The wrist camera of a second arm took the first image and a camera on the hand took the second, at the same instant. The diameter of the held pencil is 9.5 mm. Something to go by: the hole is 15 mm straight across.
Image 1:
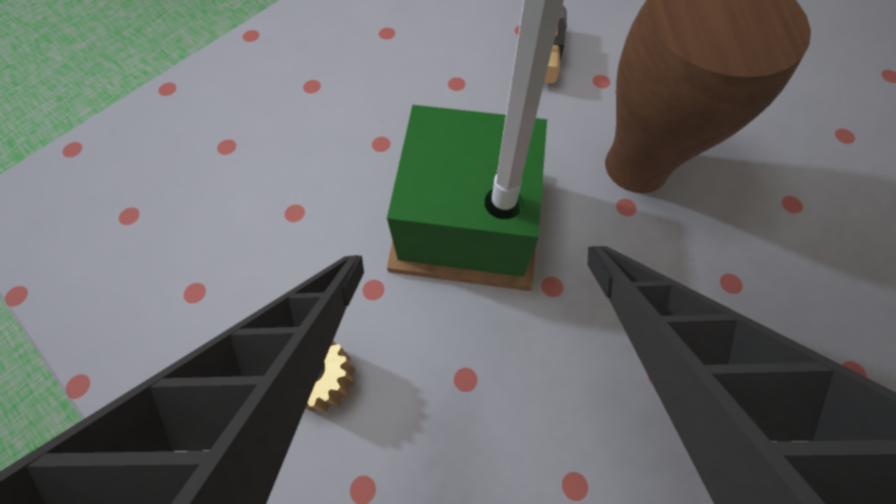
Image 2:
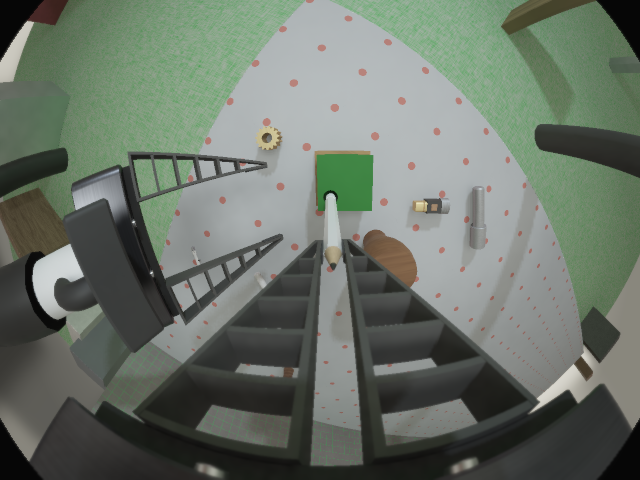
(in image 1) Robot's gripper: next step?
It's lined up and straight, so guide it straight in.

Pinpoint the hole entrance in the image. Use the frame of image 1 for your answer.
(503, 202)

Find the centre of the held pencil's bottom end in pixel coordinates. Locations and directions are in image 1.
(504, 199)

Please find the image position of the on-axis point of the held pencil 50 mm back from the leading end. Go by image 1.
(521, 109)

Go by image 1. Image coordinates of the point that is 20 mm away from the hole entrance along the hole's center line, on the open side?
(509, 172)

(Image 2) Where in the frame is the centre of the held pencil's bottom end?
(330, 197)

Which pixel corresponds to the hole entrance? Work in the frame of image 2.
(330, 197)

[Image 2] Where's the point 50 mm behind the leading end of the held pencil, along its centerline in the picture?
(331, 210)

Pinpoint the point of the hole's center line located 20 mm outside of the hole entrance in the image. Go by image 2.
(330, 201)

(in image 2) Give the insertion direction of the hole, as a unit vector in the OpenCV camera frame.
[0.04, -0.38, 0.92]

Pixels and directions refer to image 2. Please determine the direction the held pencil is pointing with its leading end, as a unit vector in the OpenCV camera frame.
[0.04, -0.38, 0.92]

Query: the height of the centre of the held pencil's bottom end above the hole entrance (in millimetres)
2.0 mm

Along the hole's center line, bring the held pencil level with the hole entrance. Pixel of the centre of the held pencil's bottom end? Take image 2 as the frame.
(330, 197)

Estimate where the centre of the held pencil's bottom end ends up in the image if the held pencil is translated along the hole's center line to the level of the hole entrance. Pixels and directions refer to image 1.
(503, 202)
